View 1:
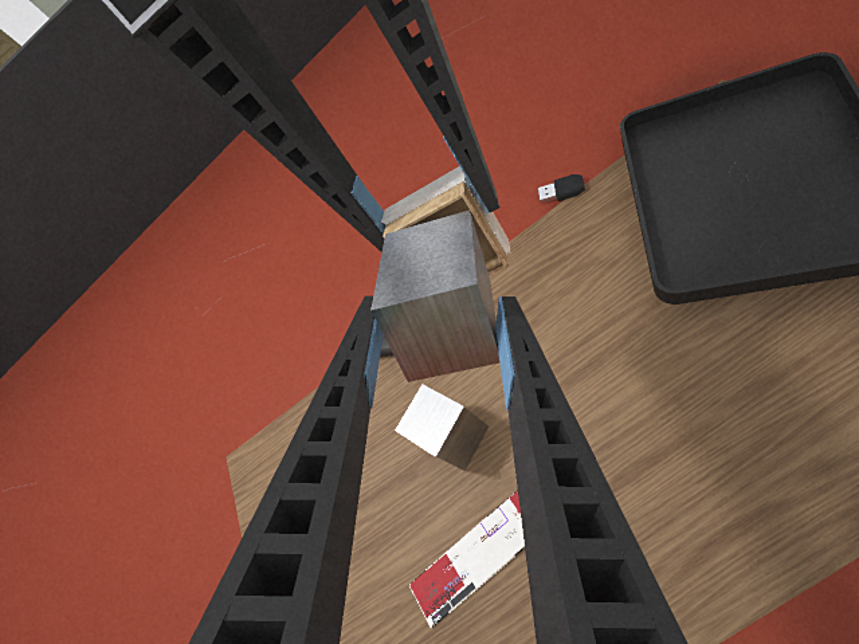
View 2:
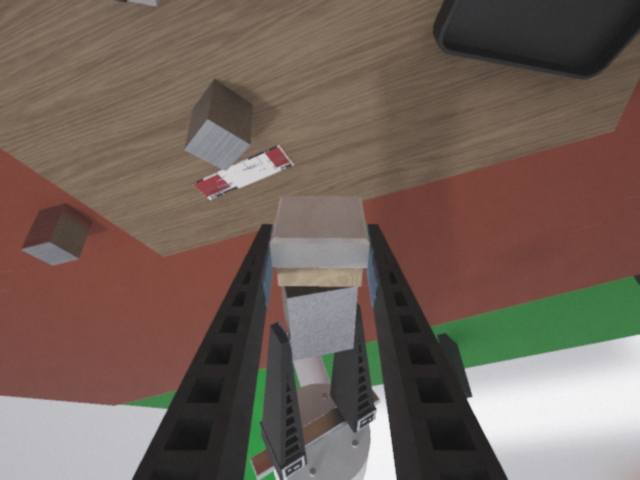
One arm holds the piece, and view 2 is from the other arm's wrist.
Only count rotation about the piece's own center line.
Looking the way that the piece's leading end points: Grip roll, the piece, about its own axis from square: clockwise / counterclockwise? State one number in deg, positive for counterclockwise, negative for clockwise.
17
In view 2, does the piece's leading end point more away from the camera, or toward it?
Toward
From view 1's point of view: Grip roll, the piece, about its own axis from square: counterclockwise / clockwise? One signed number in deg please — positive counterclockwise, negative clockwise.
17
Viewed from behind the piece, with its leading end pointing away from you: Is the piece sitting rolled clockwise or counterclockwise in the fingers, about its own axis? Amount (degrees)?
Counterclockwise, 17°
